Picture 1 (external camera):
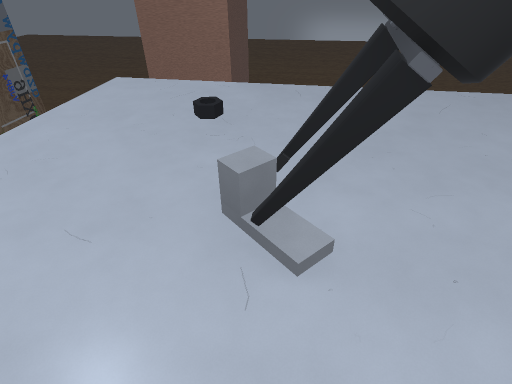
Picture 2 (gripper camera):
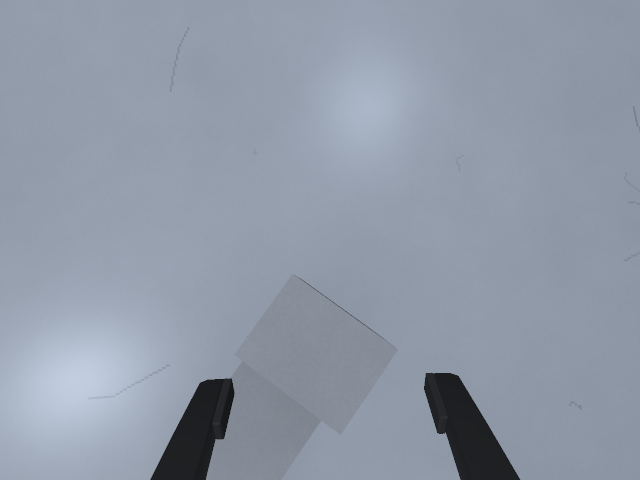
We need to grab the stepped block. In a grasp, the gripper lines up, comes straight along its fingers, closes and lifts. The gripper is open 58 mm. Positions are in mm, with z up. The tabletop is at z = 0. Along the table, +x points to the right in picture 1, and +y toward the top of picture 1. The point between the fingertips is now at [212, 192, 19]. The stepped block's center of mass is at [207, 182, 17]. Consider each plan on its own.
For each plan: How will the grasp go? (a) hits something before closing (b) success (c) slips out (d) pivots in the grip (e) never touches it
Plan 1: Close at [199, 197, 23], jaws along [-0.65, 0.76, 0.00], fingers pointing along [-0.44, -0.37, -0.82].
b
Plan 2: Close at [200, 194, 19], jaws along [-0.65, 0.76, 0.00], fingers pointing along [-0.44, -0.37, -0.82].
b
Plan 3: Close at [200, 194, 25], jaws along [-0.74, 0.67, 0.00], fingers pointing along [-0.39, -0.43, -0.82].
b
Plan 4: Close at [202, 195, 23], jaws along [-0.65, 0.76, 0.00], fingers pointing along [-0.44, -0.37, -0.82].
b
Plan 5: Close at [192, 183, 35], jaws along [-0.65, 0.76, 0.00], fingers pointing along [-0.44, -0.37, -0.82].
b
